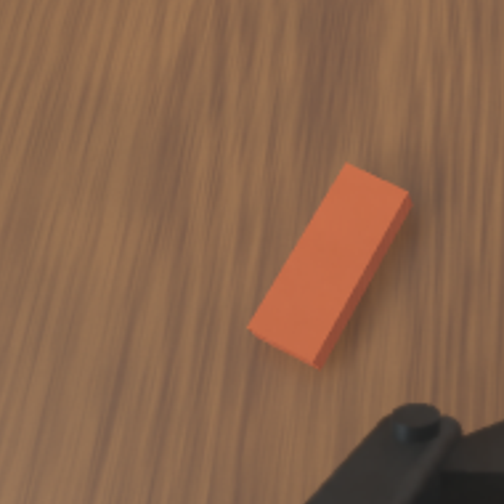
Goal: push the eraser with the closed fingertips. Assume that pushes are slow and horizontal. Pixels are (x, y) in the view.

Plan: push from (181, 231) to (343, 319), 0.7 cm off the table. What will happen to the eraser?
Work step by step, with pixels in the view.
In the view, it goes mostly right.
The center of mass is at (333, 263).
The push's line passes below the center of mass.
Pushing right, below the center of mass, turns it counterclockwise.
Answer: It slides, and turns counterclockwise by about 65° (seen from above).
